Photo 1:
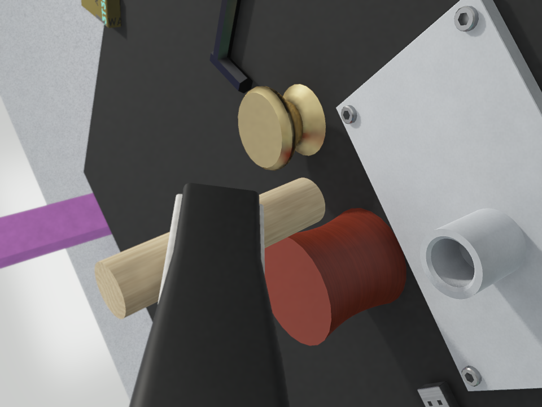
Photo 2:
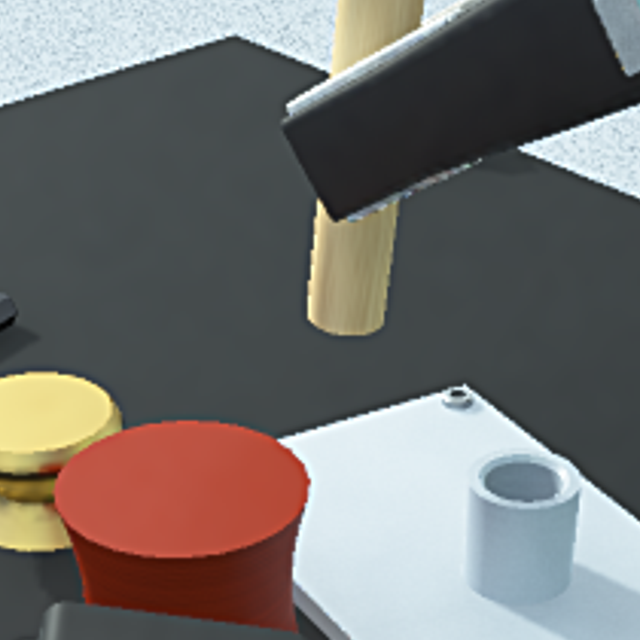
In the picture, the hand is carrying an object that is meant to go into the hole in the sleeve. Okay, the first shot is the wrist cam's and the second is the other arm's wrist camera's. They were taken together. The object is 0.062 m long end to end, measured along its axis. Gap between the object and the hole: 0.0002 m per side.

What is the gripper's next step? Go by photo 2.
Swing the object's back end 6° left, pivoting on its leading end. Shift the object 32.5 mm right and 16.6 mm closer to the camera. Then guide it straight in.
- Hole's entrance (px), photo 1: [449, 264]
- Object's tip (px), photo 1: [307, 200]
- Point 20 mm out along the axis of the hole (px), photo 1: [399, 290]
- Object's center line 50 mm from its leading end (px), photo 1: [156, 269]
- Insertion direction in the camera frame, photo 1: [0.80, -0.27, 0.53]
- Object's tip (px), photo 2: [345, 315]
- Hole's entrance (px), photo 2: [524, 477]
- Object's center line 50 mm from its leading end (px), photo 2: [377, 32]
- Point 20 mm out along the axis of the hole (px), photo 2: [532, 375]
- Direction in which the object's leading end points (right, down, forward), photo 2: [-0.10, 0.73, 0.67]
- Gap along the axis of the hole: 21.5 mm
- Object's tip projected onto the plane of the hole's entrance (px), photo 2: [344, 424]
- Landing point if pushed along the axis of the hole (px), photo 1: [361, 181]
